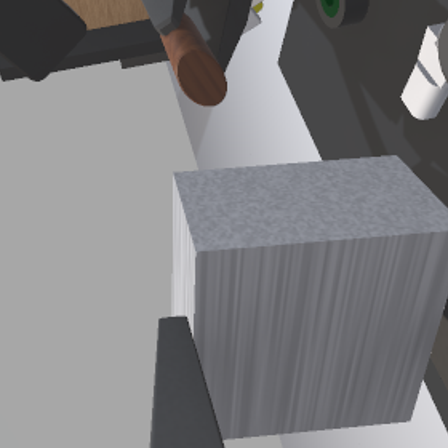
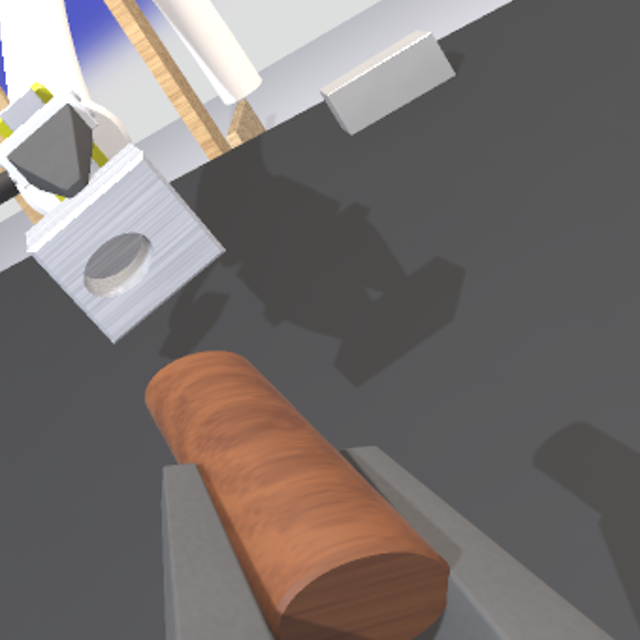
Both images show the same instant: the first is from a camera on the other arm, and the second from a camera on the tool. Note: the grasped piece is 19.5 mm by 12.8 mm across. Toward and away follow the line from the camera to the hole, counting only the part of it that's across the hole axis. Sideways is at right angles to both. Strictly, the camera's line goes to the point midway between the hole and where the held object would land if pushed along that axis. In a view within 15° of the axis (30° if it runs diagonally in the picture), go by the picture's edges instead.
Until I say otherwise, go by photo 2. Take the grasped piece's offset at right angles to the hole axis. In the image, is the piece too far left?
No

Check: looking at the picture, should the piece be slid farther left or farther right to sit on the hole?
Farther left

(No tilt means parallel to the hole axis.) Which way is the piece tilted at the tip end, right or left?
Left

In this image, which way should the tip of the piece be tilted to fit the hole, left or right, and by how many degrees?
Right, 4 degrees

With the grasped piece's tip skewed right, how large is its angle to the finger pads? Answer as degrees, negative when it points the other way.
-4

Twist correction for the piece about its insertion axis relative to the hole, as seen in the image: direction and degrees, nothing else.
counterclockwise 32°

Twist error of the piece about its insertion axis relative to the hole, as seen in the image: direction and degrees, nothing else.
clockwise 32°

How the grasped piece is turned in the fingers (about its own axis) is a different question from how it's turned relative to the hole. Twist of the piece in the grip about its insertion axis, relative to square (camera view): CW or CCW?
CCW

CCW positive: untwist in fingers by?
-6°
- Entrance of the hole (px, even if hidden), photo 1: (280, 234)
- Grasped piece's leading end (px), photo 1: (201, 79)
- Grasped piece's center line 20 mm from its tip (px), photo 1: (190, 56)
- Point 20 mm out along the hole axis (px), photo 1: (247, 168)
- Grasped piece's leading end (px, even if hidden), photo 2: (200, 386)
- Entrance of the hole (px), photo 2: (118, 265)
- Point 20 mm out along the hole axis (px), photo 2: (132, 291)
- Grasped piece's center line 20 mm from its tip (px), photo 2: (252, 456)
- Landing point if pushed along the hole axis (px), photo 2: (127, 261)
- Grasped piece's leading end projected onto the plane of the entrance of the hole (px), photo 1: (283, 244)
